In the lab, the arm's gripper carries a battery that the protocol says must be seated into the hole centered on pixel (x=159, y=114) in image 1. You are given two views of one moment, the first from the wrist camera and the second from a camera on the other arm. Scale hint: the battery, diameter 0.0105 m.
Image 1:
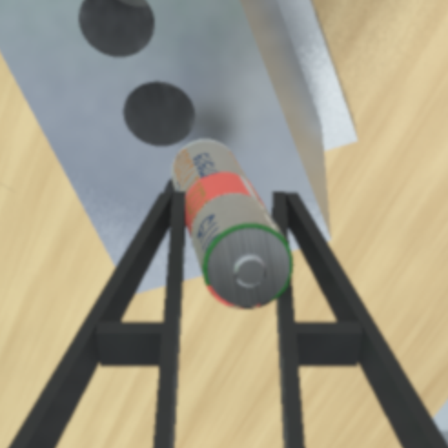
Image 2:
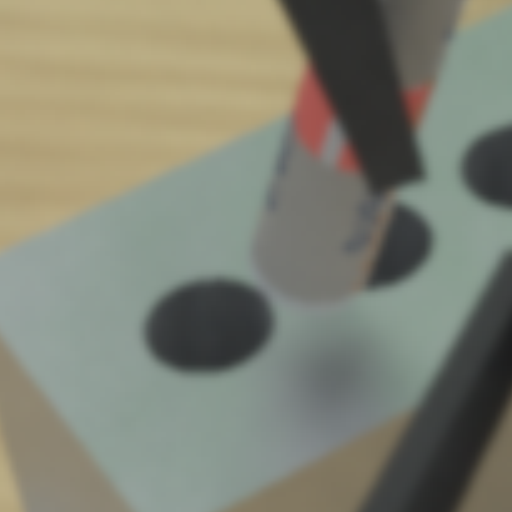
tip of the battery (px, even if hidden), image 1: (204, 170)
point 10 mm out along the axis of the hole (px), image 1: (151, 143)
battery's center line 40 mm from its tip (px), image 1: (243, 256)
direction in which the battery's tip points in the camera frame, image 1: [-0.14, -0.27, 0.95]
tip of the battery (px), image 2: (307, 266)
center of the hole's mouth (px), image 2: (369, 243)
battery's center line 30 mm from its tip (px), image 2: (378, 50)
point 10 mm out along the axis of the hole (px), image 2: (359, 165)
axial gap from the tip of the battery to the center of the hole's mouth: 6.6 mm
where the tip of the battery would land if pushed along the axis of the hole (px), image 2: (315, 317)
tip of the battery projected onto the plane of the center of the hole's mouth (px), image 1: (207, 150)
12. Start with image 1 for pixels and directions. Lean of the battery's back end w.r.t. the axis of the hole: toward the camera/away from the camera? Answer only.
toward
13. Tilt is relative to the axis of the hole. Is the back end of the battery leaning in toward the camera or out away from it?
toward
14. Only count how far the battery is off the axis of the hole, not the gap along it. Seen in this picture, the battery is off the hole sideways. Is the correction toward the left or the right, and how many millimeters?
Toward the left, 8.8 mm
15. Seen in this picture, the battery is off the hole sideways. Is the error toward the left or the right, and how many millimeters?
Toward the right, 8.8 mm
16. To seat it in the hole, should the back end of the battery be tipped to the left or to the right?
left
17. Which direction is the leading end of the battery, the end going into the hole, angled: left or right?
left
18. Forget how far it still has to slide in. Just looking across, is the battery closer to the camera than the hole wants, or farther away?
farther away
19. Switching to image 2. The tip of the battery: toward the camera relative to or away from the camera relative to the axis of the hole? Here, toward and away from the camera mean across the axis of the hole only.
toward
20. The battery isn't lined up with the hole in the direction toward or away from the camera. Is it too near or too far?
Too near
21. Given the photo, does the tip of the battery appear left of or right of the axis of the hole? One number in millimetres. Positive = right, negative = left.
-5.8
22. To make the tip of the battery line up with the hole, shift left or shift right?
right
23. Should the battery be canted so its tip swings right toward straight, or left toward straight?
Right
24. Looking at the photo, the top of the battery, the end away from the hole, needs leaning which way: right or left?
left
